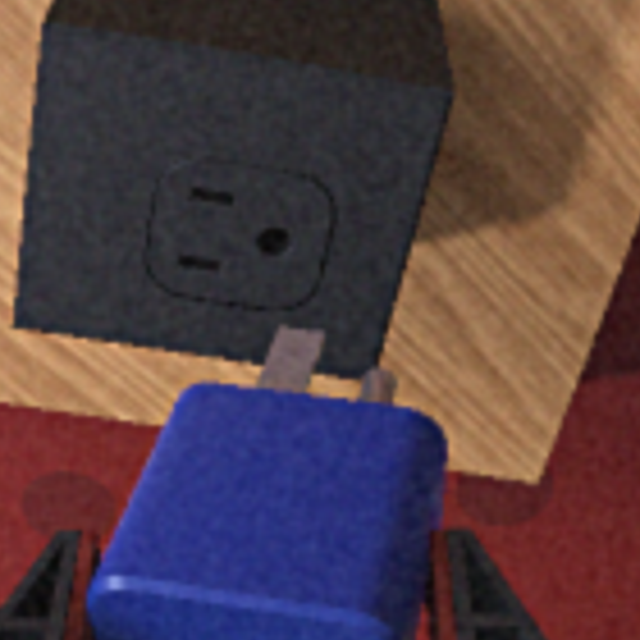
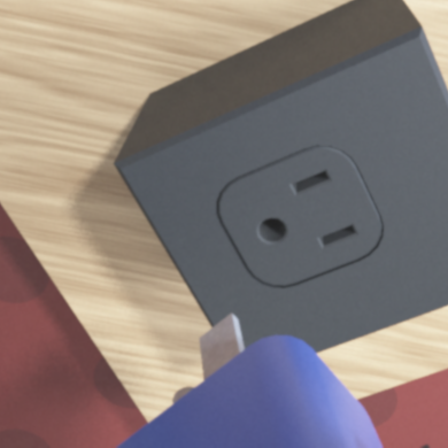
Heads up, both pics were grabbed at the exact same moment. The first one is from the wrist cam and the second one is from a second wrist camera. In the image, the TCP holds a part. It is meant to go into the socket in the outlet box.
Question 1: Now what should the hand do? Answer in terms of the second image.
Tilt the part's back end 9 degrees to the left and 8 degrees away from the viewer, pivoting on its tip. Turn it 11 degrees clockwise, as seen from its back end. Shift the part 0.0127 m to the right and 0.0088 m toward the viewer. Then push it straight in.
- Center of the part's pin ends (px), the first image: [339, 374]
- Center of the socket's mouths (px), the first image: [239, 236]
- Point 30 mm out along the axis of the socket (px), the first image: [229, 347]
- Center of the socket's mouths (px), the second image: [299, 219]
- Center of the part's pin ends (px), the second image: [217, 375]
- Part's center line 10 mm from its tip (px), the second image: [223, 415]
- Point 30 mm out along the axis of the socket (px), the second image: [303, 312]
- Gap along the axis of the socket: 0.0349 m
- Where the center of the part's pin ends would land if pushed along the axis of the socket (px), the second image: [232, 256]
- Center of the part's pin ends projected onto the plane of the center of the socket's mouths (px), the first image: [337, 243]
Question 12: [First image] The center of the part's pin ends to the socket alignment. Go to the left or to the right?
Left
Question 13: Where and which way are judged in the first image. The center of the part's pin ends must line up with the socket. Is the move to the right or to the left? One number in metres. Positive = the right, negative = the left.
-0.0155
